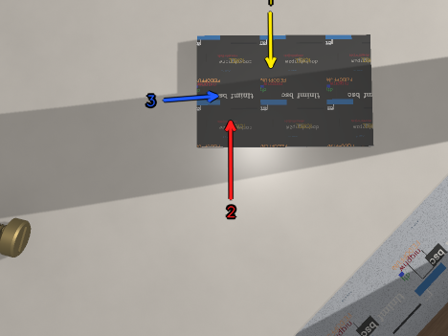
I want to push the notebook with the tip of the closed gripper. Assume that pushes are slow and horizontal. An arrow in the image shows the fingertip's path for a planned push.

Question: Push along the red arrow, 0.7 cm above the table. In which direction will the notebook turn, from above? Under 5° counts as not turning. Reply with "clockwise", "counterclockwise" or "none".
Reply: clockwise
